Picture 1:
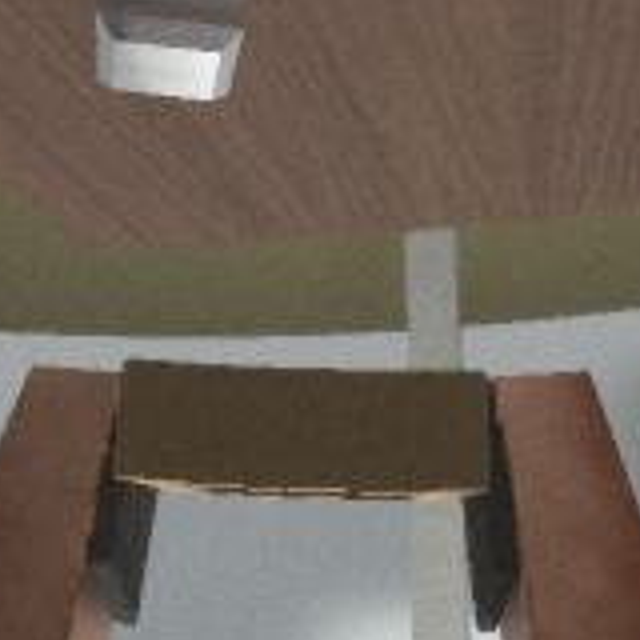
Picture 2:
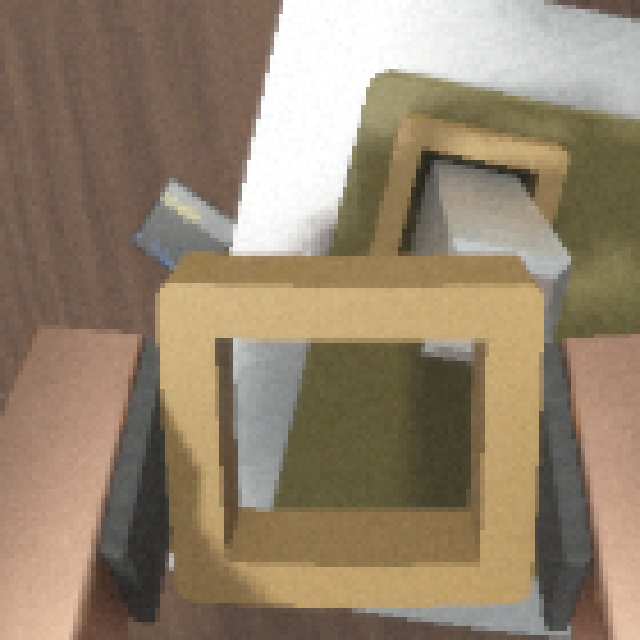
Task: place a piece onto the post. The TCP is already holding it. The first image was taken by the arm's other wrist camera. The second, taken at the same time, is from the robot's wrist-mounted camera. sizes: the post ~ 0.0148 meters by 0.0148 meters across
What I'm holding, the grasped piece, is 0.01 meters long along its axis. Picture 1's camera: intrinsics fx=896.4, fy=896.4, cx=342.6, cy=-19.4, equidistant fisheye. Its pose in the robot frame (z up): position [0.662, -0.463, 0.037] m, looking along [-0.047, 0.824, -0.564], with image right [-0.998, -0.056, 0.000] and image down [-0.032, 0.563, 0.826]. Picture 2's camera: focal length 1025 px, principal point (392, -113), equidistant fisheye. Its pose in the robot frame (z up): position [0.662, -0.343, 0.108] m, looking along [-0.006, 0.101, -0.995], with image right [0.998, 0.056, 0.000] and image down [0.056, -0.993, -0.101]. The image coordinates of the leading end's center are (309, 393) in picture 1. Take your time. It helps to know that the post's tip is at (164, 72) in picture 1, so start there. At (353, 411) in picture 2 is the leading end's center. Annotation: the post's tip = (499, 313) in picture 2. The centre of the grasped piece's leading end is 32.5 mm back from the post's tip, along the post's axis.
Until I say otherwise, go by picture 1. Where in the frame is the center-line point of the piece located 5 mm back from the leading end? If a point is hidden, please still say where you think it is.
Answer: (307, 446)
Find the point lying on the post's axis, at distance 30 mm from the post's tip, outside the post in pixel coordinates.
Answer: (137, 357)
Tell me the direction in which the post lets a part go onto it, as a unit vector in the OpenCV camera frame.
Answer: [0.00, -0.83, 0.56]
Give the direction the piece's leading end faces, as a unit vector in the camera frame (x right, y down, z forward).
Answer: [0.02, -0.82, 0.57]
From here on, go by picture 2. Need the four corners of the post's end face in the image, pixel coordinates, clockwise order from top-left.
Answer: (464, 261), (555, 278), (533, 362), (443, 347)
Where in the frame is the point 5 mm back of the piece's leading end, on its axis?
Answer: (352, 435)
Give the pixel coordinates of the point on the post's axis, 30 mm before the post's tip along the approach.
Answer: (534, 414)
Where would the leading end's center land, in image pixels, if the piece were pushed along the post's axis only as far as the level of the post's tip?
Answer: (363, 301)
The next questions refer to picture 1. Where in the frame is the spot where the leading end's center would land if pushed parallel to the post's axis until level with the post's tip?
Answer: (314, 81)
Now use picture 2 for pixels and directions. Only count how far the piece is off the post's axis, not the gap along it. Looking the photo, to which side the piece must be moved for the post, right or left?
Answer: Right
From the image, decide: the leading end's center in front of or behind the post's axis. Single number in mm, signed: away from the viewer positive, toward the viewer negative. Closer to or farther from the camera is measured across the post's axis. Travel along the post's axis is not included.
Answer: -4
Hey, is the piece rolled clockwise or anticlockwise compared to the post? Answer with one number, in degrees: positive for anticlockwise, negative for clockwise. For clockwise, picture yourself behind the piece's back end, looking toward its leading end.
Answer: 12
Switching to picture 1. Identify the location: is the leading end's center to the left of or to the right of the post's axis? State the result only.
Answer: right
